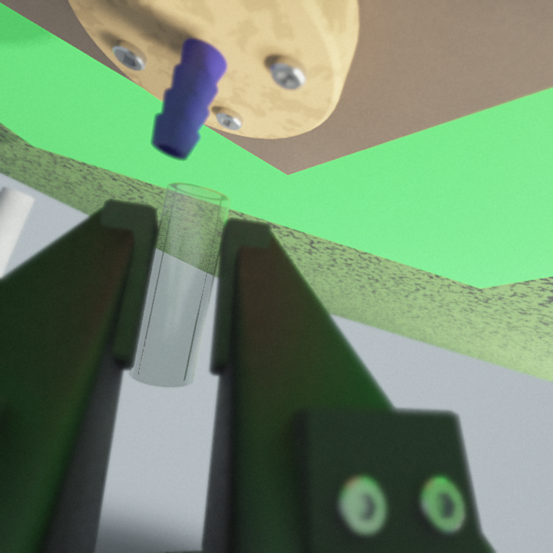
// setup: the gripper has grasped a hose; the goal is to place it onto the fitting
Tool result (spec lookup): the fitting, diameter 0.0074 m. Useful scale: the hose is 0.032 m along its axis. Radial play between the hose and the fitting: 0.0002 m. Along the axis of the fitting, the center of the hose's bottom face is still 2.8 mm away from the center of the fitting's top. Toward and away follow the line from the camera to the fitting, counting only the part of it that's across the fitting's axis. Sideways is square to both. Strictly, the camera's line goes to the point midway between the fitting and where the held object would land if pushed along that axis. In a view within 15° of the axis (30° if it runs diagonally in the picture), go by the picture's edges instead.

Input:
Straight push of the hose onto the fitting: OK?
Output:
No. Tilt the hose's rear end 8.7° left and 4.5° toward the camera, pivoting on its leading end. Move the hose 6.6 mm left and 4.5 mm toward the camera. Then push it straight on.

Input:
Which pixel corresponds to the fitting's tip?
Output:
[169, 150]

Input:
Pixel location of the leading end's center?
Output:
[199, 191]

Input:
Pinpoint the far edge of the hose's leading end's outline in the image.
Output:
[196, 196]

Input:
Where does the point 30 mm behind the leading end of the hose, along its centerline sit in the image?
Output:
[164, 364]

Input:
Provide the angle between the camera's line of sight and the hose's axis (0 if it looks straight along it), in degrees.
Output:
79.8°

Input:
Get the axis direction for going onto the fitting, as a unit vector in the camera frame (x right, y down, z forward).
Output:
[0.31, -0.94, 0.12]

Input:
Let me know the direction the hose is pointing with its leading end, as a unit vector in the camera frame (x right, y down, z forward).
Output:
[0.20, -0.98, 0.00]

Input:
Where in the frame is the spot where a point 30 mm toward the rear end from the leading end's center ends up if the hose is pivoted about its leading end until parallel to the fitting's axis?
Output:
[136, 363]

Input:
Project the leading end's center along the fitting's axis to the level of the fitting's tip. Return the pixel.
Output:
[205, 176]
